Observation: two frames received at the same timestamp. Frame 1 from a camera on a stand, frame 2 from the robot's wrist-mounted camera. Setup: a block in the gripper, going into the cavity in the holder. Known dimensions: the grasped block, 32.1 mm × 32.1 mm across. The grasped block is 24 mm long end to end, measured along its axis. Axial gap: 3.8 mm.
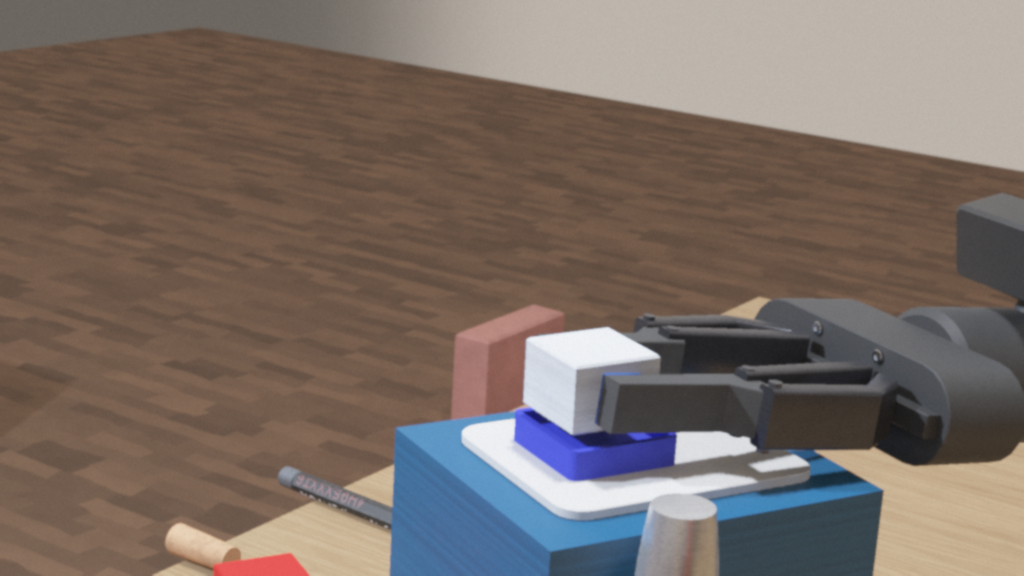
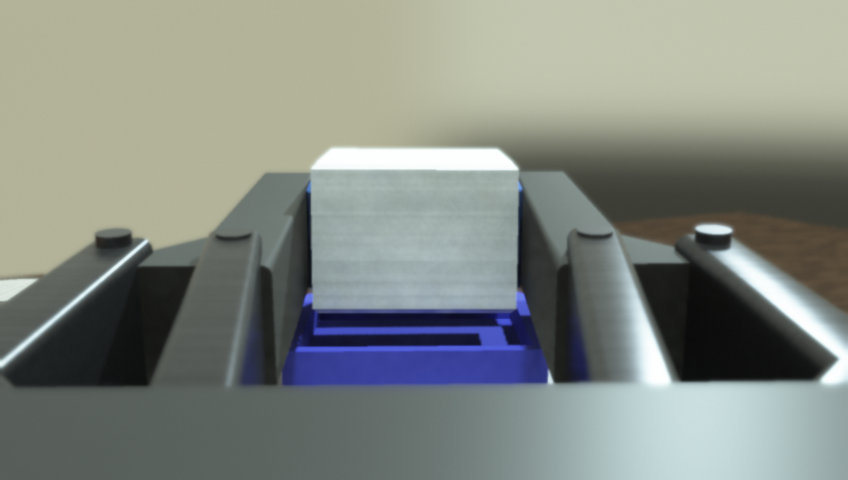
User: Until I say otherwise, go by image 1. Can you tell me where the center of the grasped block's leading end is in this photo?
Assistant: [588, 413]
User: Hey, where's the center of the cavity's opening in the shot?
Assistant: [595, 423]
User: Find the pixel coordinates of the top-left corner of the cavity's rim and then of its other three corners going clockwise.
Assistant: [521, 411], [612, 398], [670, 434], [576, 449]
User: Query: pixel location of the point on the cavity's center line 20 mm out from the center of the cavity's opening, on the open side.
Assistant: [599, 366]
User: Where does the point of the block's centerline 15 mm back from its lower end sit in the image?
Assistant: [591, 371]
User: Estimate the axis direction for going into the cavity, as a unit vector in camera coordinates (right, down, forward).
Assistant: [-0.06, 0.96, 0.28]
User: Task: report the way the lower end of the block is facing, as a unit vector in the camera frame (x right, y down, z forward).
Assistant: [-0.05, 0.96, 0.28]
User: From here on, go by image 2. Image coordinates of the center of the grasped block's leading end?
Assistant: [414, 293]
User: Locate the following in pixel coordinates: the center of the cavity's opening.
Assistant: [415, 318]
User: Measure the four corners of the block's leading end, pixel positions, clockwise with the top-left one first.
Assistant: [333, 276], [495, 276], [510, 312], [318, 312]
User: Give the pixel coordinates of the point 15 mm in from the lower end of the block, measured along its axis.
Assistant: [414, 207]
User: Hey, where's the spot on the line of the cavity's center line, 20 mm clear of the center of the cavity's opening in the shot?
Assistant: [414, 202]
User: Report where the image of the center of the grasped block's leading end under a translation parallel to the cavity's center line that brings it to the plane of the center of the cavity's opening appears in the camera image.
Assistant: [414, 314]
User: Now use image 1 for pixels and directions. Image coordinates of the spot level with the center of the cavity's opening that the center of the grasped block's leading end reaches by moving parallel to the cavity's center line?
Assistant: [588, 424]
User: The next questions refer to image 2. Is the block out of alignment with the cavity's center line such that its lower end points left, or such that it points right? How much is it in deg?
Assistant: 0°
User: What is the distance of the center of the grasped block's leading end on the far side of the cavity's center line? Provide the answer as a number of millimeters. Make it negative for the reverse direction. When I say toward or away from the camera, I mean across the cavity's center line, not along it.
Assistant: 2.9
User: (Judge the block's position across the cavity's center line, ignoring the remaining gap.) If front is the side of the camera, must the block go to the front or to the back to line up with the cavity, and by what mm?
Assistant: To the front, 2.9 mm.
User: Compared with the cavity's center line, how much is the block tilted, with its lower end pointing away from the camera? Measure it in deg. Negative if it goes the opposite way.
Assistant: -1
